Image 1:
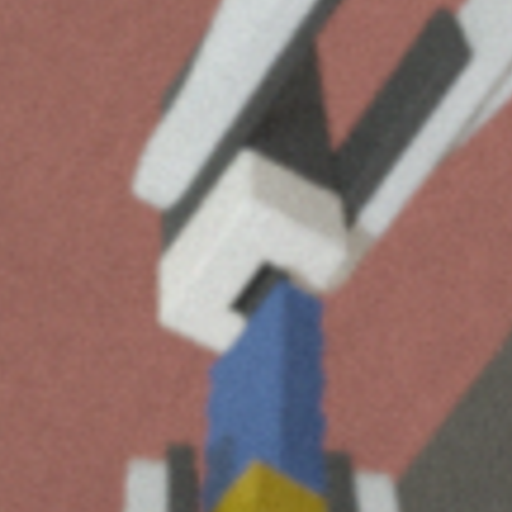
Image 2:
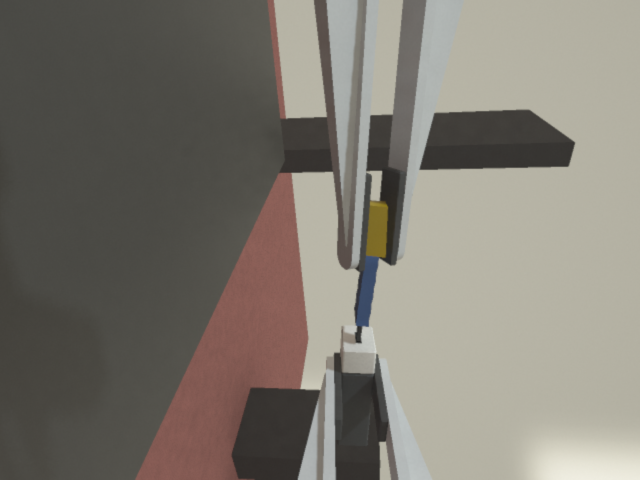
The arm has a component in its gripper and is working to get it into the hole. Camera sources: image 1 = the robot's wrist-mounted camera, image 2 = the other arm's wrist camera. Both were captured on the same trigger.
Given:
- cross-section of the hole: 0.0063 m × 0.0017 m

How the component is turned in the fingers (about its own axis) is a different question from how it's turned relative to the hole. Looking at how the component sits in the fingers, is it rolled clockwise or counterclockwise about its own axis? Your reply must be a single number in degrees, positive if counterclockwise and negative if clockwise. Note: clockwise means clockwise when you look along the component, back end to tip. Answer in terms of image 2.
-29

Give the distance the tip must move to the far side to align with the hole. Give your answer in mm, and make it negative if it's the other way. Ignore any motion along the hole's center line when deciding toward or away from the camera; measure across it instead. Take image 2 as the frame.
1.9

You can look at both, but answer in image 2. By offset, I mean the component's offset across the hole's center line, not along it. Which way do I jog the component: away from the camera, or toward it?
away

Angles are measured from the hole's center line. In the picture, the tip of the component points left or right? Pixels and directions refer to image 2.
left

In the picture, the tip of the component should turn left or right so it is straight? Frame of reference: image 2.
right
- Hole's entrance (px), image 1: (254, 289)
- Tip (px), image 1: (267, 285)
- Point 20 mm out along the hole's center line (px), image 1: (264, 430)
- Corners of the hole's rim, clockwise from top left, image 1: (264, 261), (279, 269), (243, 316), (228, 308)
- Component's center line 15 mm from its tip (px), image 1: (264, 387)
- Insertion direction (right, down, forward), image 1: [0.01, -0.41, 0.91]
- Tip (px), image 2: (358, 336)
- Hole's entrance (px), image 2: (358, 337)
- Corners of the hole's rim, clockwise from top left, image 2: (355, 332), (359, 332), (361, 342), (356, 342)
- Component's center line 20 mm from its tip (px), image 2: (365, 285)
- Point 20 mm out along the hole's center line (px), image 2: (362, 286)
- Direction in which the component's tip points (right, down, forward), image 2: [-0.10, 0.94, 0.33]
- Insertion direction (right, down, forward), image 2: [-0.03, 0.94, 0.35]
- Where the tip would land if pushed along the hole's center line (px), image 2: (357, 340)
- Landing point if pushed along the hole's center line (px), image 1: (266, 275)

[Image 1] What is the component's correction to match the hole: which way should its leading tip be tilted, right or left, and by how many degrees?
Left, 4 degrees

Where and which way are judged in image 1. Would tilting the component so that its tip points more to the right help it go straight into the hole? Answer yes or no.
no
